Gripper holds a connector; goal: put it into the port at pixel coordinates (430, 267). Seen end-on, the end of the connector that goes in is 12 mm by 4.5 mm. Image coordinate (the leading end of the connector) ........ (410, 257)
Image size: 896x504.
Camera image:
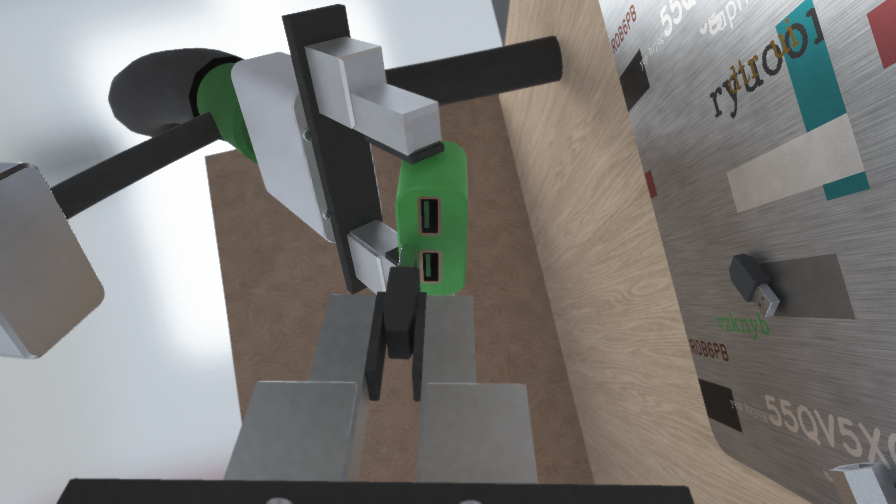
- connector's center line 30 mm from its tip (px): (399, 336)
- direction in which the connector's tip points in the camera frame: [0.04, -0.68, 0.73]
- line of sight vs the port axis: 42.6°
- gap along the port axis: 1.9 mm
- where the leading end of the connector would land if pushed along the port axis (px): (410, 253)
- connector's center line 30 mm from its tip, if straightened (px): (402, 333)

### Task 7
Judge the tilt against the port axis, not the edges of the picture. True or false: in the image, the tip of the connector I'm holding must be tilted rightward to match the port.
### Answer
False

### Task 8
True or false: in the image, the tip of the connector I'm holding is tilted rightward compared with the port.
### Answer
True

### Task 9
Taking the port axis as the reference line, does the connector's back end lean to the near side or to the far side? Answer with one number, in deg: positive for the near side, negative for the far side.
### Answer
-2.2

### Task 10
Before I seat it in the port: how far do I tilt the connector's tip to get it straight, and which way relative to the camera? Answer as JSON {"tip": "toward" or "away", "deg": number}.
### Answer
{"tip": "away", "deg": 2.2}

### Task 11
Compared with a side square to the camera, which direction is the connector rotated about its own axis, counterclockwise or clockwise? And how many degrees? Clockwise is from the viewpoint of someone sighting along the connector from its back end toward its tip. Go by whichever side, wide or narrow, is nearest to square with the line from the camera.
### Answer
counterclockwise, 8.4°

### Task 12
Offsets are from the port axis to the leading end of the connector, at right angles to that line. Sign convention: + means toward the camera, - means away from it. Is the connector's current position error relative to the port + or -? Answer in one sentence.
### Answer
The error is +.
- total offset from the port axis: 8.3 mm
